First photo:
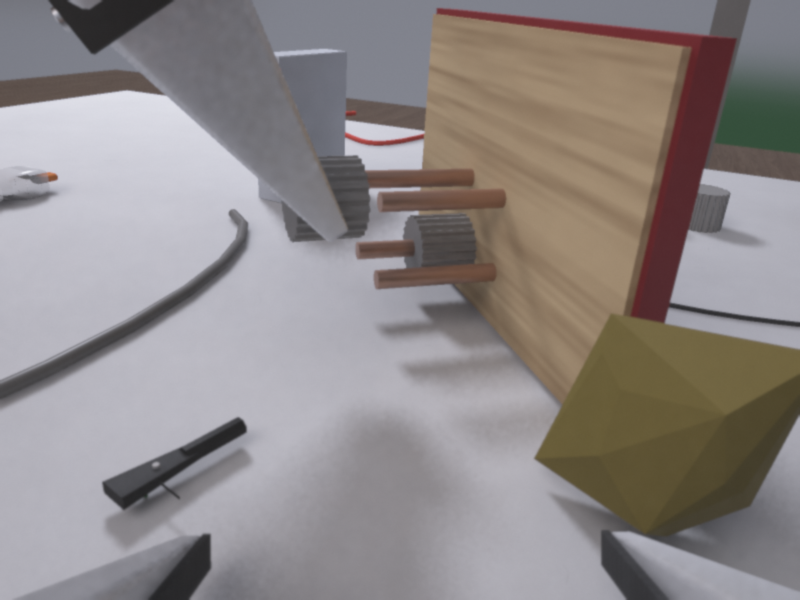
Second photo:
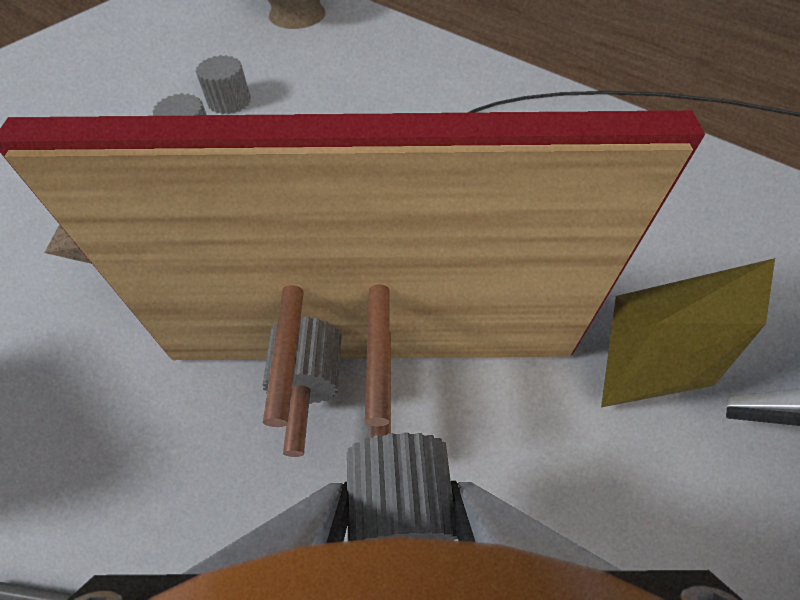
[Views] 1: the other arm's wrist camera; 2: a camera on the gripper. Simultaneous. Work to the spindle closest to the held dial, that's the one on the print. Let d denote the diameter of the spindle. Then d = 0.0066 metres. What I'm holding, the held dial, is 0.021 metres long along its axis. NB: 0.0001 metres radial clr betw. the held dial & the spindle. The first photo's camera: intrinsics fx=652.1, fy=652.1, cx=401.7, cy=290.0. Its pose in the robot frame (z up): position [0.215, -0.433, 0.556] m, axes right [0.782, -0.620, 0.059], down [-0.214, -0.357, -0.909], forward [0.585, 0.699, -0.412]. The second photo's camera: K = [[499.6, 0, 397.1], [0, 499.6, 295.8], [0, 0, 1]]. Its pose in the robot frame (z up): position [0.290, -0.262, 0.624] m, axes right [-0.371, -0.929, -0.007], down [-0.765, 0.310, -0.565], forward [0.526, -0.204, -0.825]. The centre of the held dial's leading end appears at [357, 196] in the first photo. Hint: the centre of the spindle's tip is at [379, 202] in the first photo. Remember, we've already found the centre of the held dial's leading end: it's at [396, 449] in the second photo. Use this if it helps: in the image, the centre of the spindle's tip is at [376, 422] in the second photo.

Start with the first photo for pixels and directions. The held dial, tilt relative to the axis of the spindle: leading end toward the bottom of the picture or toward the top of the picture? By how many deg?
Up, 1°

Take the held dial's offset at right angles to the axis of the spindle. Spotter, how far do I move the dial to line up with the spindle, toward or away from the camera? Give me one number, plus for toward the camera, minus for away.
-6 mm

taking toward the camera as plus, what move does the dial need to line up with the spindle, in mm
-6 mm
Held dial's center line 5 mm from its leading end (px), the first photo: [341, 197]
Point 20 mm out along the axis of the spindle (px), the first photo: [317, 203]
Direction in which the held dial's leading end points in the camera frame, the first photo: [0.93, -0.09, 0.34]
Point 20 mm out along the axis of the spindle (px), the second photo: [375, 501]
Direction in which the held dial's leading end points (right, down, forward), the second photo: [-0.07, -0.82, 0.56]
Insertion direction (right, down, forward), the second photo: [-0.01, -0.83, 0.56]
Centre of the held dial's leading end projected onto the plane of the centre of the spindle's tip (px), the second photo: [396, 417]
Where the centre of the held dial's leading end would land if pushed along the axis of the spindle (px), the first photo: [384, 195]
